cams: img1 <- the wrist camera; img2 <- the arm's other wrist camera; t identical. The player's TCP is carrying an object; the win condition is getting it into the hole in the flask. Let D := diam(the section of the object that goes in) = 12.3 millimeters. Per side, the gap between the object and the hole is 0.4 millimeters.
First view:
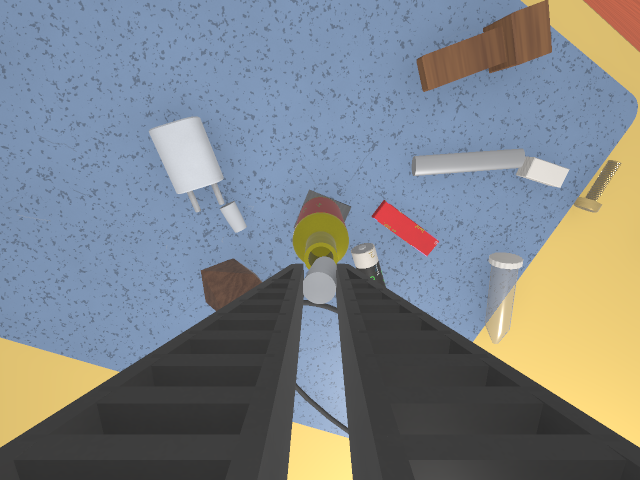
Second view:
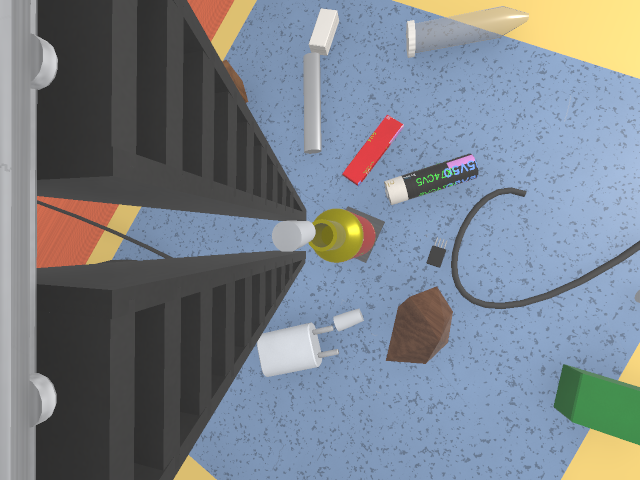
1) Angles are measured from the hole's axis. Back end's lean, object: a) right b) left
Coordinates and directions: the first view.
b
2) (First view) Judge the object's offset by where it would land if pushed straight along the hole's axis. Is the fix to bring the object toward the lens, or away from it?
Away from the lens, 2.5 mm.
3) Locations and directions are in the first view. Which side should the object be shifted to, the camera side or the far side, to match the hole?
The far side, 2.5 mm.
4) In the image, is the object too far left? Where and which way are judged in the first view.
No
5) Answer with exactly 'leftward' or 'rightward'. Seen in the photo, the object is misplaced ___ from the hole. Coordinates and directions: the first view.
rightward
